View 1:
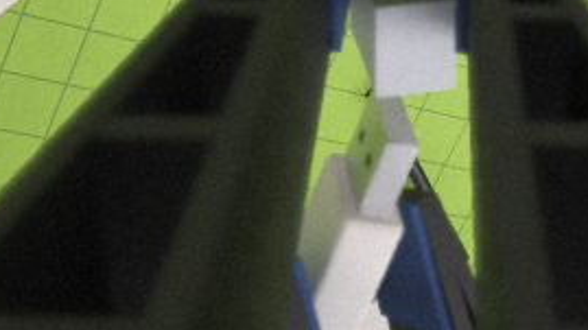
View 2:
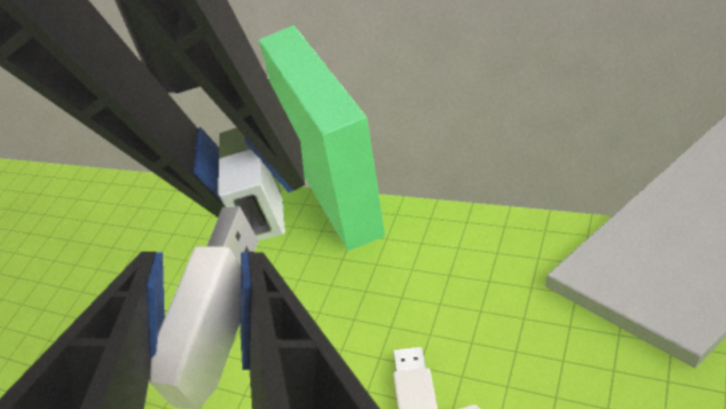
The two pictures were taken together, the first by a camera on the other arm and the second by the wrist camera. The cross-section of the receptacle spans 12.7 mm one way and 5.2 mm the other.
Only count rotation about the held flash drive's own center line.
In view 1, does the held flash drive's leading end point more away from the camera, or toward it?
toward
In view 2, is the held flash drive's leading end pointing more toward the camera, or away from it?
away
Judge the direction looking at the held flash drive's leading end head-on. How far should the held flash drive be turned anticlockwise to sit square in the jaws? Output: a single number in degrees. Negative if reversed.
24
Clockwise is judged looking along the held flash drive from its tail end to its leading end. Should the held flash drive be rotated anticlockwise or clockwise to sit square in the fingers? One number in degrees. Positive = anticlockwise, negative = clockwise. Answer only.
-24
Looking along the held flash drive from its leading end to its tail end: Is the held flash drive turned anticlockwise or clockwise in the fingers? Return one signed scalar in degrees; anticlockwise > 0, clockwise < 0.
-24
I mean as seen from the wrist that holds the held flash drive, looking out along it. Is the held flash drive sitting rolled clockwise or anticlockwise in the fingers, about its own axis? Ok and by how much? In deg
24 deg anticlockwise
